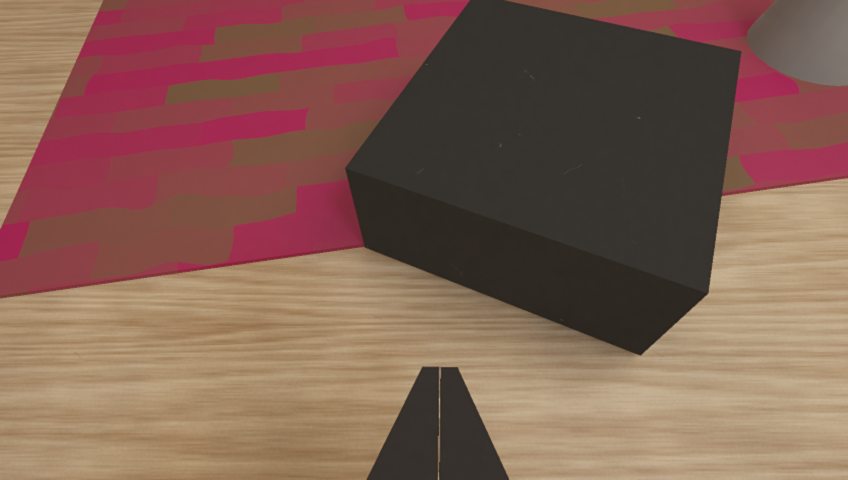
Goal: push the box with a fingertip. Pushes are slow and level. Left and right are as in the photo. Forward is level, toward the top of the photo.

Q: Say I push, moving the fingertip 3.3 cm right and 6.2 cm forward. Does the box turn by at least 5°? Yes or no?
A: No

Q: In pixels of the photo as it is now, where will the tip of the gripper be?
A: (532, 203)

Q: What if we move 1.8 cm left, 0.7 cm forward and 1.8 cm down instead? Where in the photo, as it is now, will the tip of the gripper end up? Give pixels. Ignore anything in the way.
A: (380, 383)

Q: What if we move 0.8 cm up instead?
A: (439, 380)

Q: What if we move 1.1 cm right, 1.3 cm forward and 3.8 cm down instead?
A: (470, 381)
